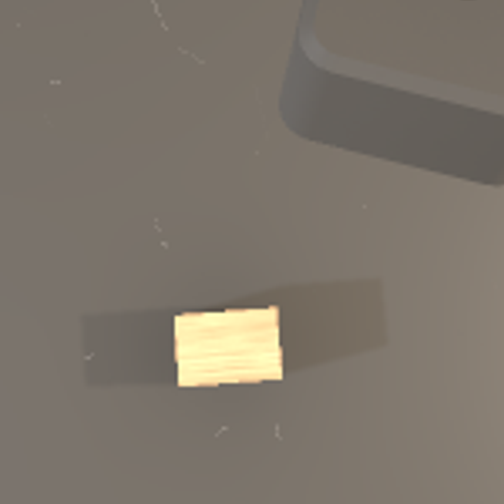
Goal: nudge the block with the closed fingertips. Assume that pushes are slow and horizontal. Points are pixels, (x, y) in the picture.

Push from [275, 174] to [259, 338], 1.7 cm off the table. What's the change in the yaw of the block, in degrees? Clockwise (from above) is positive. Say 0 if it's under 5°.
37
